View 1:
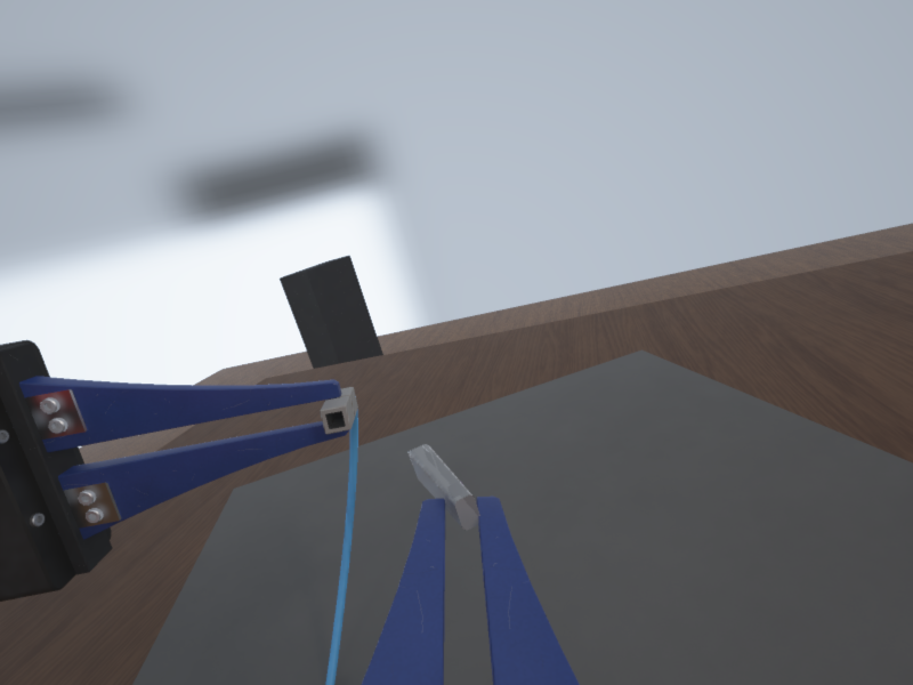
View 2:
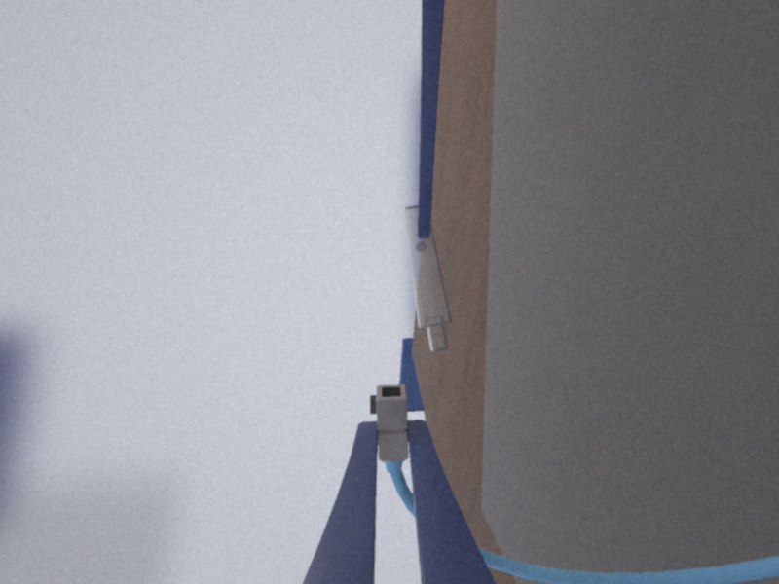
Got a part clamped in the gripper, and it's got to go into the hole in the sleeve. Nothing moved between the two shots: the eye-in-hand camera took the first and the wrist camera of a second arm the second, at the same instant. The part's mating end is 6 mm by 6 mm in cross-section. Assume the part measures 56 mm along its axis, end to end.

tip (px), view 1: (417, 455)
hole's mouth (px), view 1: (335, 420)
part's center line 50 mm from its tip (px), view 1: (460, 503)
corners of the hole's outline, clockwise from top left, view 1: (325, 414), (342, 410), (345, 426), (329, 429)
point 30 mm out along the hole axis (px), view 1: (319, 457)
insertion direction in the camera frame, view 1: [-0.09, -0.22, 0.97]
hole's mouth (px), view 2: (391, 391)
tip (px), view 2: (439, 349)
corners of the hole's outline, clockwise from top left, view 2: (381, 387), (400, 386), (401, 396), (381, 397)
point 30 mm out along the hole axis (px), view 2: (388, 304)
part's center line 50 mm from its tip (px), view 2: (418, 223)
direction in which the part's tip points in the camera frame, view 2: [0.17, 0.99, 0.01]
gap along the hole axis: 2 mm
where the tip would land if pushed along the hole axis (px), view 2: (439, 354)
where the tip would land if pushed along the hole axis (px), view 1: (417, 453)

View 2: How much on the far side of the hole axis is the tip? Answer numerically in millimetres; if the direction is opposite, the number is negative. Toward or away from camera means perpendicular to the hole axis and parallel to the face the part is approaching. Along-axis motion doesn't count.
29

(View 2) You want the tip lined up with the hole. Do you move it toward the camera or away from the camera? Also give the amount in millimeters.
toward, 29 mm

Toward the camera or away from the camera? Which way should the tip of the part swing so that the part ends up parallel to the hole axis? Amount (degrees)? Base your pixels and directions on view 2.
away, 15°

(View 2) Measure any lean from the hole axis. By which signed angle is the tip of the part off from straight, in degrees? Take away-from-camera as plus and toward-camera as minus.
-15°

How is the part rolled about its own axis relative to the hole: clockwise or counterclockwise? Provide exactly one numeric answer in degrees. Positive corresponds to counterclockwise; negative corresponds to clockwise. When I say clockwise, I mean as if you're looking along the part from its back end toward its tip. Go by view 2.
7

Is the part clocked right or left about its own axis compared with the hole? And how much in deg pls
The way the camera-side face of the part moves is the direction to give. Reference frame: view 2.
right, 7°

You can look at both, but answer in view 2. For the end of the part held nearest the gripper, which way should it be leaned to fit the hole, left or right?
right

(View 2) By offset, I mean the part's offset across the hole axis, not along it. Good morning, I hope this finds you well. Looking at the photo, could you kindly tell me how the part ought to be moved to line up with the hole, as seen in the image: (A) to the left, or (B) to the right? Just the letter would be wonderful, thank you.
A

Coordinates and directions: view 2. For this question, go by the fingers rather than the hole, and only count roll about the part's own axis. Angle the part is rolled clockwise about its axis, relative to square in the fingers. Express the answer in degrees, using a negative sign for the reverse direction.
-17

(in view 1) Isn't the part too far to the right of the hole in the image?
Yes

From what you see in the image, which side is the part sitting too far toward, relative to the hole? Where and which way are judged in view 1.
The right
